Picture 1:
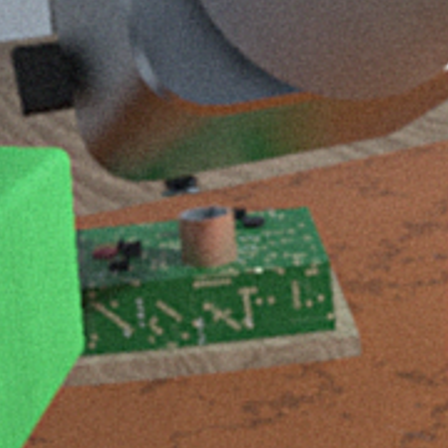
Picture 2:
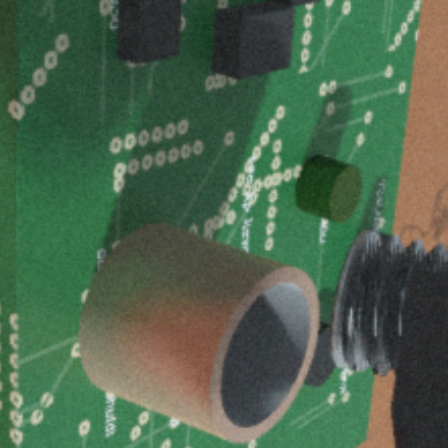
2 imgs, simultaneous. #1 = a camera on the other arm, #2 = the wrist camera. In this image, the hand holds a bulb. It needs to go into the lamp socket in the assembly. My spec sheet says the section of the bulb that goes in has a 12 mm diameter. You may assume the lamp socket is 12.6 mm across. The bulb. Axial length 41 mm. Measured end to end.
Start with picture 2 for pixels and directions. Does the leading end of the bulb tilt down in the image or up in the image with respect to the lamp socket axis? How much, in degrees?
Down, 8.2°
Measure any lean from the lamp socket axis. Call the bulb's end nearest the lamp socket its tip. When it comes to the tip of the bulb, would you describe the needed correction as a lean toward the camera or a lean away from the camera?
Away
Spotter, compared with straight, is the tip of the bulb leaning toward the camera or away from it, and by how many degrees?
Toward the camera, 13.3°
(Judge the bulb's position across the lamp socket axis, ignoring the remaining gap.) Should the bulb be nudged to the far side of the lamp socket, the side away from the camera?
No
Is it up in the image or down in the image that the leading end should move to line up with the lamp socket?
Down
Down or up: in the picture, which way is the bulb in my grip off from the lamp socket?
up
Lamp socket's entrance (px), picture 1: (204, 213)
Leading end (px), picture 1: (182, 194)
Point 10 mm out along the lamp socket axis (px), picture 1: (200, 178)
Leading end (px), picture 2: (350, 298)
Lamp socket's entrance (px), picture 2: (267, 355)
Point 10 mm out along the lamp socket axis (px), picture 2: (371, 394)
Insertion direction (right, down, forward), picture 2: [-0.90, -0.31, 0.32]
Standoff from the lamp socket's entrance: 5.0 mm
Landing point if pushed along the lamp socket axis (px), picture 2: (299, 280)
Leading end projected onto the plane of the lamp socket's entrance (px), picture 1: (184, 211)
